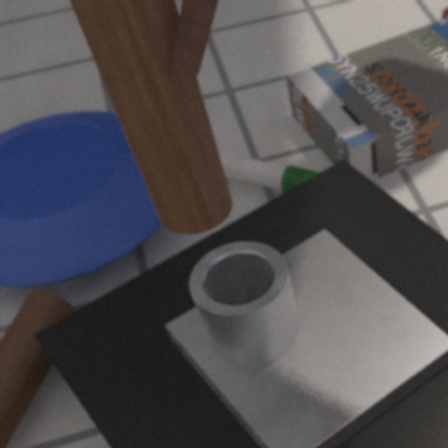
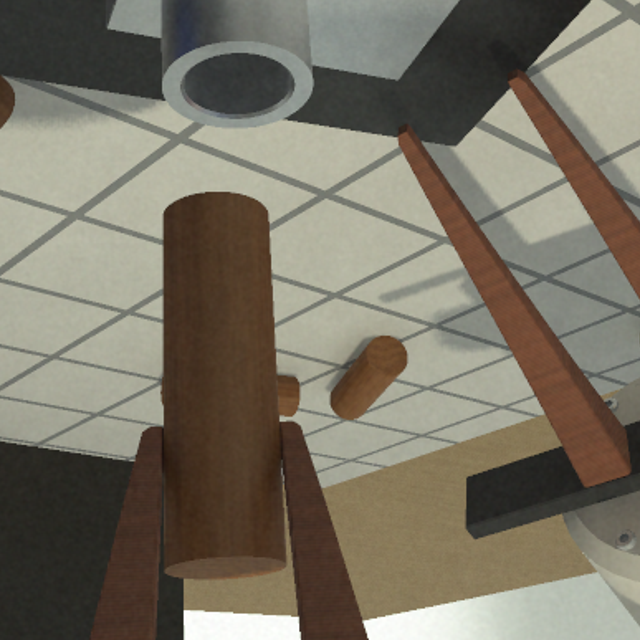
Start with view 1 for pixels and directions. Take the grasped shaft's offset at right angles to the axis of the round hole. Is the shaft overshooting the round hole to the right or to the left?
left
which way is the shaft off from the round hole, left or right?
left
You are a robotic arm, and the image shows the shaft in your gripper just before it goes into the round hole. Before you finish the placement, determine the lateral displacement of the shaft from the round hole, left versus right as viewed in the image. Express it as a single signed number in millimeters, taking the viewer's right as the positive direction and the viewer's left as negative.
-5 mm
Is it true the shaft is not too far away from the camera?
No
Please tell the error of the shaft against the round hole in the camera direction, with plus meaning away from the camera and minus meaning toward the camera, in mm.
+2 mm
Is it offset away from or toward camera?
Away
